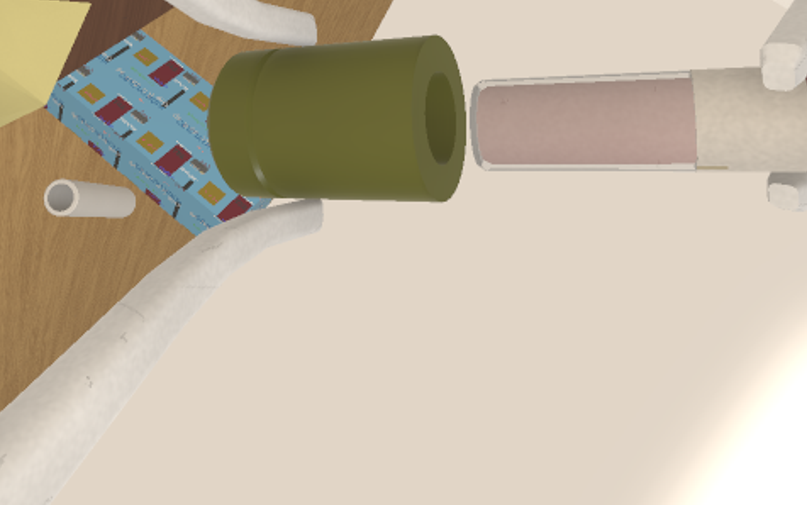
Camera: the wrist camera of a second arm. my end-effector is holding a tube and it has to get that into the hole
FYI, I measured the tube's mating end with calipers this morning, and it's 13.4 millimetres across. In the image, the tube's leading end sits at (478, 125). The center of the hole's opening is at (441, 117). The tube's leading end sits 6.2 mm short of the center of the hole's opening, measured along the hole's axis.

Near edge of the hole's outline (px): (425, 118)
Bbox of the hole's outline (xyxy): [425, 70, 456, 165]
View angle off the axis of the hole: 71°
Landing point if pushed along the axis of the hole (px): (437, 126)

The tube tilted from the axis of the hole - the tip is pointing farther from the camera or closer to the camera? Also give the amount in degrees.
5° closer

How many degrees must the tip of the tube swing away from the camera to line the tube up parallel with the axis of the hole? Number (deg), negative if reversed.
5

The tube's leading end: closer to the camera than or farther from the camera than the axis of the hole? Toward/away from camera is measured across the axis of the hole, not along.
Closer

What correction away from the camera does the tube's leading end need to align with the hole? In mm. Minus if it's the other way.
1.8
